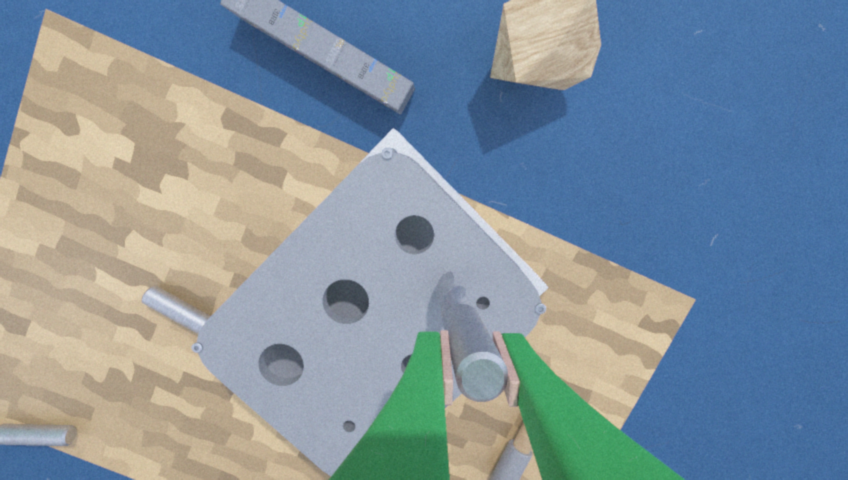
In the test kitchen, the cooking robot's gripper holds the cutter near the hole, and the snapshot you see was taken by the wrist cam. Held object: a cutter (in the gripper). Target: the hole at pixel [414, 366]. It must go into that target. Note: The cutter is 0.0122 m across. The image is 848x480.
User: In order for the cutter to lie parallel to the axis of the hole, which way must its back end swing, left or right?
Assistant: Left

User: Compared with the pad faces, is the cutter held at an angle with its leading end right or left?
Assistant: Left

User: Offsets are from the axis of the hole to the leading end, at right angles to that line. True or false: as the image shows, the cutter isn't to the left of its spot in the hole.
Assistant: True

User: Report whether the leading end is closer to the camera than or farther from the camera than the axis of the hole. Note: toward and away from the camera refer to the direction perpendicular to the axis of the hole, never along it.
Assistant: Closer

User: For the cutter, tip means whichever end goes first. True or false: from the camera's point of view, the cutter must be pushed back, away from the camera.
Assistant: True

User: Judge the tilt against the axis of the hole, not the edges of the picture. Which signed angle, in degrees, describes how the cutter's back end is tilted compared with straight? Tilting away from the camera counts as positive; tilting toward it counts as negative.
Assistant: -4°

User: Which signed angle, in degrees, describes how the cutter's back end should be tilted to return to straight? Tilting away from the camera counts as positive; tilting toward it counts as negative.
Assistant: +4°

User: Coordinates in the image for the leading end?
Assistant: (447, 284)

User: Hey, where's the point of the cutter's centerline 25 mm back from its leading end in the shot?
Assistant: (452, 298)

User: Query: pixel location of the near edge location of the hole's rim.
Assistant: (414, 353)

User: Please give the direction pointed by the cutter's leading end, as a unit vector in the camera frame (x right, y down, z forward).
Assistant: [-0.03, -0.12, 0.99]

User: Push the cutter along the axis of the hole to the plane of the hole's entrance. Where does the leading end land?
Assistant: (447, 284)

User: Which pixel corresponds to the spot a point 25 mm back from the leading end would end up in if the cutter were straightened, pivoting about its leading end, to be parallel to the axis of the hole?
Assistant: (450, 302)

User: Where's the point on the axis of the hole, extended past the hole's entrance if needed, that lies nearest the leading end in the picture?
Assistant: (414, 367)
